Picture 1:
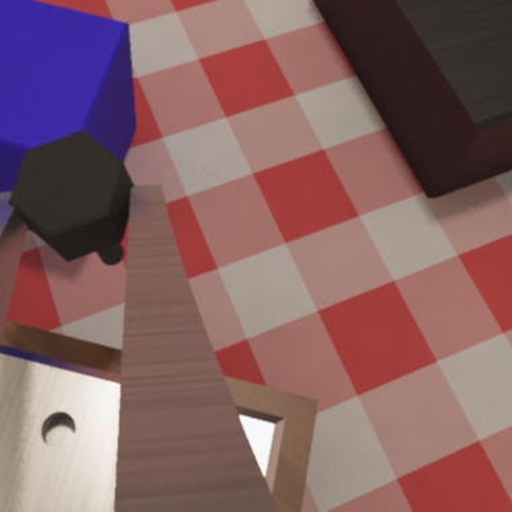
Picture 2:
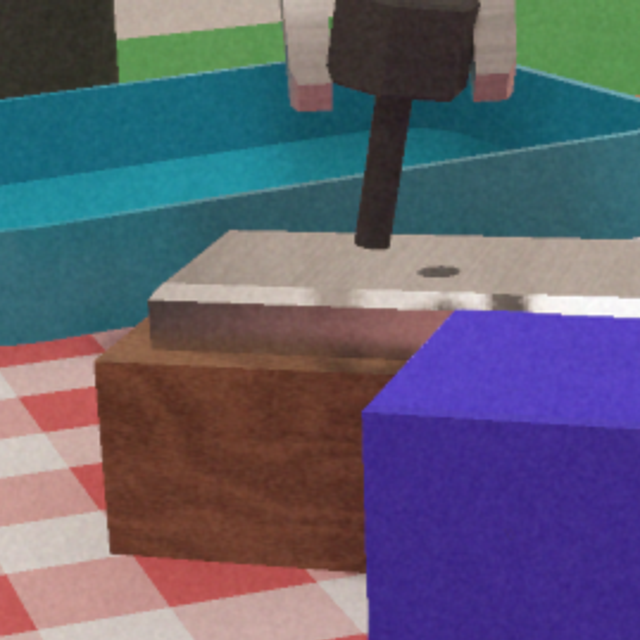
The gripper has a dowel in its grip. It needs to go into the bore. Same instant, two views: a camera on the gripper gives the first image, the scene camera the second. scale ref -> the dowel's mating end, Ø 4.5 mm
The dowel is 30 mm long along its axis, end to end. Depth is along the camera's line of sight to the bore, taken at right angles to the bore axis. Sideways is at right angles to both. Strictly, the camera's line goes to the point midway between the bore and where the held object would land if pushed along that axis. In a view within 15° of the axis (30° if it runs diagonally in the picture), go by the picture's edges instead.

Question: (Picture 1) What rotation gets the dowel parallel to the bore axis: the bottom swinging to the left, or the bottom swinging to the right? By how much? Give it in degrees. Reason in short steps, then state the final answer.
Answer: Bottom at (112, 253)
30 mm back along its center line: (65, 181)
If it were straight, that would be at (99, 179)
The difference has a component of 32.1 px to the left
At about 6.78 px/mm, that's 32.1 / 6.78 = 4.7 mm
Its upper end leans asin(4.7 / 30) = 9° that way, so its bottom points to the right
Answer: 9° left
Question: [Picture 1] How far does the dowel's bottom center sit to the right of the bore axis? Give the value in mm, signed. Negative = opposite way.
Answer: +18.7
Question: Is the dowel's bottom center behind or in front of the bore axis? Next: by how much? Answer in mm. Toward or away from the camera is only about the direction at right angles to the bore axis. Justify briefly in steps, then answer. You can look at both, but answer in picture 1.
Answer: Picture 1: bottom at (112, 253), bore at (58, 429)
Picture 2: bottom at (371, 245), bore at (438, 271)
Let g be the gap along the axis, d the offset away from picture 1's camera, and s the offset to the right in picture 1
s ≈ 18.7 mm
In picture 1 it looks 18.3 mm out along the axis: 0.21 g + 0.93 d - 0.28 s = 18.3
In picture 2 it looks 3.5 mm out along the axis: 0.97 g - 0.24 d - 0.1 s = 3.5
Solving: g = 11.2 mm, d = 22.8 mm
Answer: 22.8 mm behind
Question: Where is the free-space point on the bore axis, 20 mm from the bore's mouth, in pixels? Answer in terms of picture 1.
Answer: (42, 406)
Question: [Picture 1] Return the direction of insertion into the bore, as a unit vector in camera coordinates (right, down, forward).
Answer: [-0.05, 0.53, 0.85]
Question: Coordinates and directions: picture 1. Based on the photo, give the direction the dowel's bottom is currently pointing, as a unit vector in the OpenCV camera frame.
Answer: [0.12, 0.52, 0.85]
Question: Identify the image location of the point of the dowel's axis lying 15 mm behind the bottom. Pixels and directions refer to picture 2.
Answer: (390, 123)
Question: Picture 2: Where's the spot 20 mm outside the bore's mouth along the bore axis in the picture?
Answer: (437, 124)
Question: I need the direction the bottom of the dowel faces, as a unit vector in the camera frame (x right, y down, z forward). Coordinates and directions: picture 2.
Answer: [-0.11, 0.88, 0.45]
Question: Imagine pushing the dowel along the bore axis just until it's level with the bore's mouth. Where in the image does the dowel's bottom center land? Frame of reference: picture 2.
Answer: (373, 333)
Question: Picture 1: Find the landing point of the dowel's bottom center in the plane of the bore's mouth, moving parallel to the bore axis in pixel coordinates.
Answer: (116, 275)
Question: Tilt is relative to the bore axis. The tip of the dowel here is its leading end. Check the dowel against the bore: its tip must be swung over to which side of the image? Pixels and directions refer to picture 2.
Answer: Right
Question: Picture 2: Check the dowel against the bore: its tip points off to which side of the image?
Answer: Left
